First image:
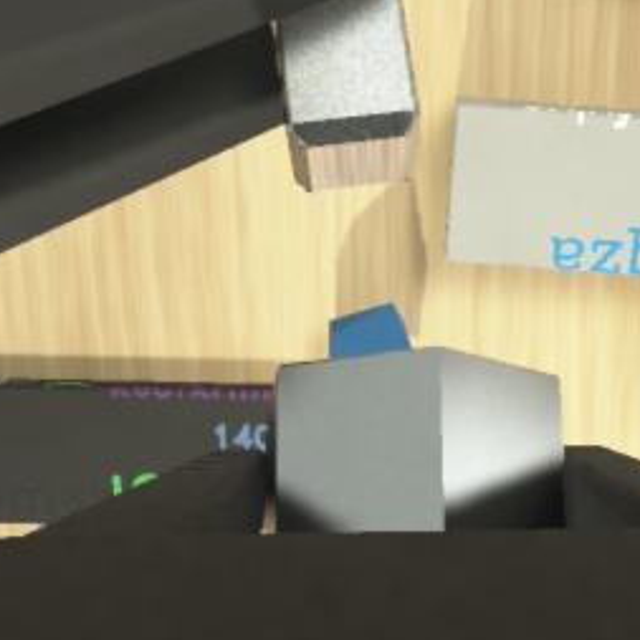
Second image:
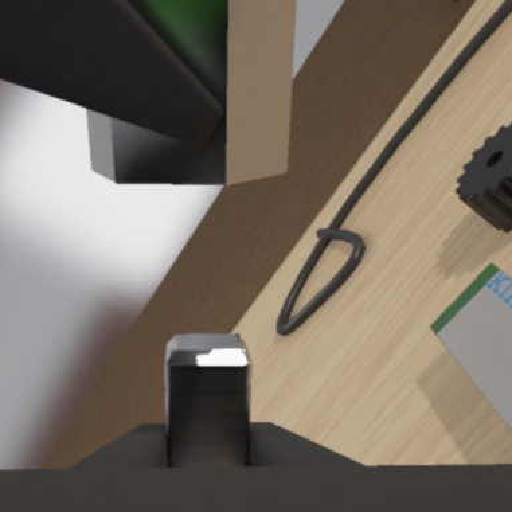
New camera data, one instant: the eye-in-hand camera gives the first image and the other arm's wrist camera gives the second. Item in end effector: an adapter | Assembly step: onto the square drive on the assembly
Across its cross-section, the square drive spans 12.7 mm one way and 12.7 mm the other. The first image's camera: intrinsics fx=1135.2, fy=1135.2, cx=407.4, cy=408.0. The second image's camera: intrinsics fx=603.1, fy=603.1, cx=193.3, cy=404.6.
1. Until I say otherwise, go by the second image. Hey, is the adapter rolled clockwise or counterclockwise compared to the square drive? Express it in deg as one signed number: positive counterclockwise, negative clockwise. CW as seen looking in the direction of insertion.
-10

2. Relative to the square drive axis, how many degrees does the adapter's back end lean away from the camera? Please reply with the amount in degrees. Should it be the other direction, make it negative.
-7

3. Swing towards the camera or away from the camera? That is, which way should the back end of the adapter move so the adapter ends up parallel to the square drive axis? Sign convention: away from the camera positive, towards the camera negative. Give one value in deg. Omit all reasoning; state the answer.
7

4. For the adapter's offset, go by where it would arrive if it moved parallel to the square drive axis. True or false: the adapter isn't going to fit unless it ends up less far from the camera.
True

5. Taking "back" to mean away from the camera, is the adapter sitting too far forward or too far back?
too far back

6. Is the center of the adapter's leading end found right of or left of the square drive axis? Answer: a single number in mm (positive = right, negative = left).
-2.8

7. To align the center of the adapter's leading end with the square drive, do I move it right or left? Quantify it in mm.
2.8 mm right

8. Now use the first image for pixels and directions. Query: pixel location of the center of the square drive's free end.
(357, 165)

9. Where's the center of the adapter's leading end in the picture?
(406, 391)

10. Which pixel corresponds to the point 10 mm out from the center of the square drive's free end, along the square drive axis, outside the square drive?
(370, 260)

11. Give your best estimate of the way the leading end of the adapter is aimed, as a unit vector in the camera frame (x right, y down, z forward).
[-0.02, -0.97, 0.25]

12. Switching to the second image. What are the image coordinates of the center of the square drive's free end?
(207, 341)

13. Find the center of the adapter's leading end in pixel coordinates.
(186, 172)

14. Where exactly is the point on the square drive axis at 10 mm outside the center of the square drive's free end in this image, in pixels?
(207, 275)

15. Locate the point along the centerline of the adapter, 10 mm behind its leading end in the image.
(185, 92)

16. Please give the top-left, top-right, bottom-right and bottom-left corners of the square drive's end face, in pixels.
(173, 333), (239, 332), (244, 350), (171, 351)

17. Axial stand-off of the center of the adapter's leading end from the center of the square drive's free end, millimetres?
24.0 mm

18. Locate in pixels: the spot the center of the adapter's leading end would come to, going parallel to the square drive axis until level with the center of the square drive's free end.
(189, 339)

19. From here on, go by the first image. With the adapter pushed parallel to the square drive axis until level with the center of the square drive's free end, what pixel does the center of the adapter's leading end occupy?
(372, 149)
